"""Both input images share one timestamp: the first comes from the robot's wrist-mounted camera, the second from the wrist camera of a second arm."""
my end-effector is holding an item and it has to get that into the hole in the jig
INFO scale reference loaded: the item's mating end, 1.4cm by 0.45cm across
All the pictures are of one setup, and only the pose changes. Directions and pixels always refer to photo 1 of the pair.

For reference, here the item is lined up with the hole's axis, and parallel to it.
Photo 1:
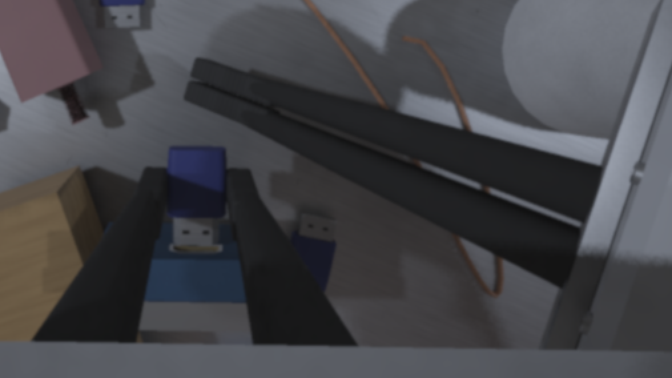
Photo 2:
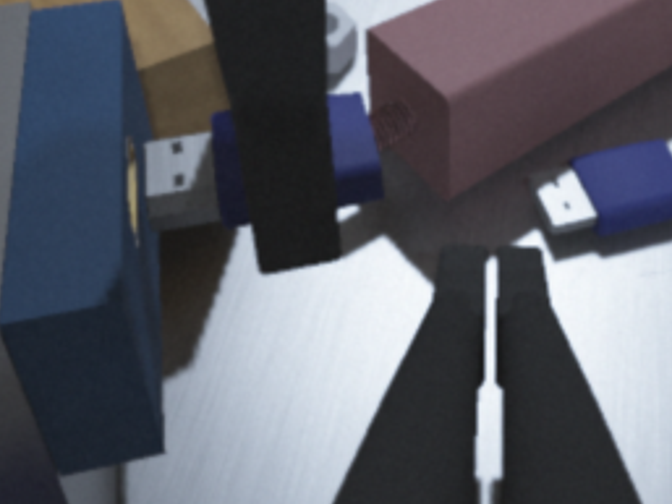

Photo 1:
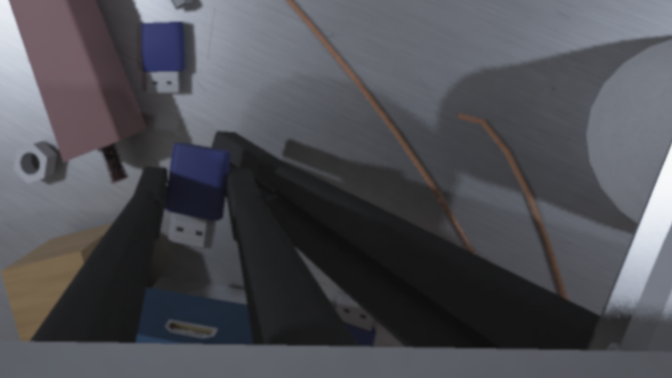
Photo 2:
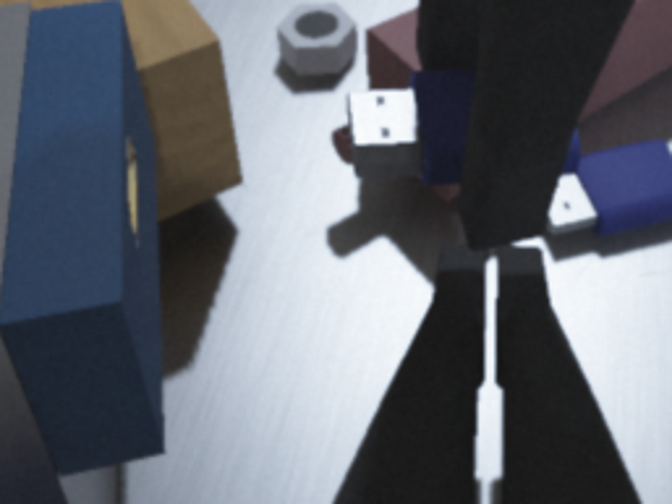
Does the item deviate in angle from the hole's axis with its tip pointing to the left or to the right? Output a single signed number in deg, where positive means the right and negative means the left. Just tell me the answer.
-6.0

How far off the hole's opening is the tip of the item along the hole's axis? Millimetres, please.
29 mm

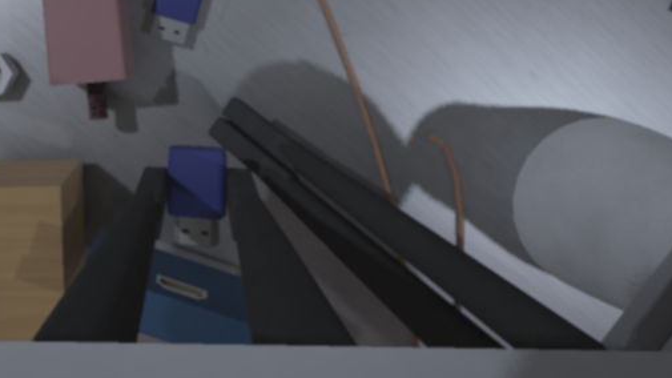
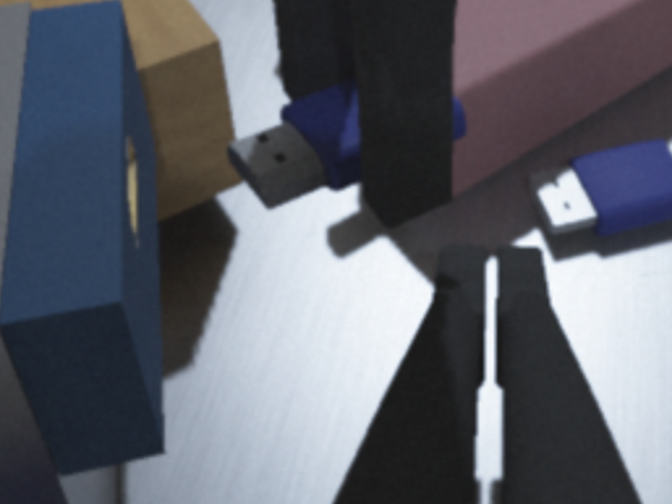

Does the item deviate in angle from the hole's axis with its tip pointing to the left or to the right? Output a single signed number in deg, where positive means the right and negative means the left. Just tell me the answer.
18.1

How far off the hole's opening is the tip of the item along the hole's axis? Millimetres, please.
14 mm

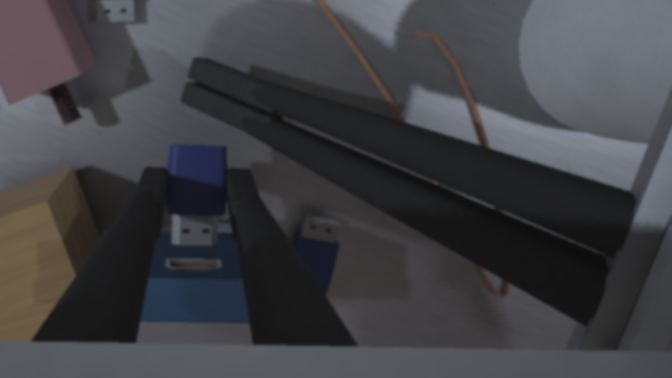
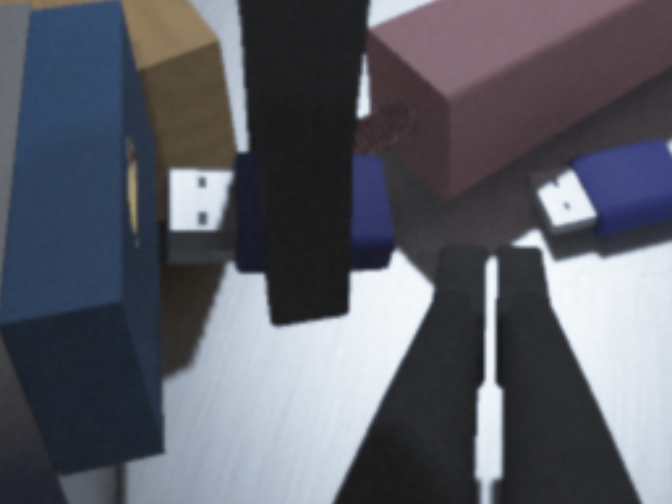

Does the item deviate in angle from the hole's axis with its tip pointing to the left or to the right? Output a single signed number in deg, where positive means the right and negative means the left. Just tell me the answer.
-1.4

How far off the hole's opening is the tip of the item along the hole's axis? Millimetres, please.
4 mm
